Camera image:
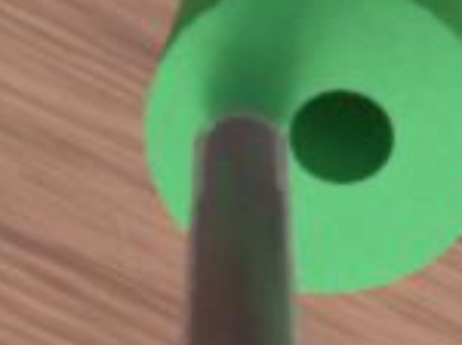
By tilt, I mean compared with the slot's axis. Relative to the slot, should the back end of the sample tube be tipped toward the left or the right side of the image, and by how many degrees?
Toward the left side, 5 degrees
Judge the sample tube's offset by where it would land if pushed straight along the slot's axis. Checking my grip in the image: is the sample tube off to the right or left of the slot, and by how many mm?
Left, 11.9 mm
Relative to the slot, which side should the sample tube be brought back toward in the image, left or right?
Right
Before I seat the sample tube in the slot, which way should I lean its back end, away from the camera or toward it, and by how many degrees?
Away from the camera, by 5 degrees.
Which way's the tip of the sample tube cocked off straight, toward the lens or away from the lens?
Away
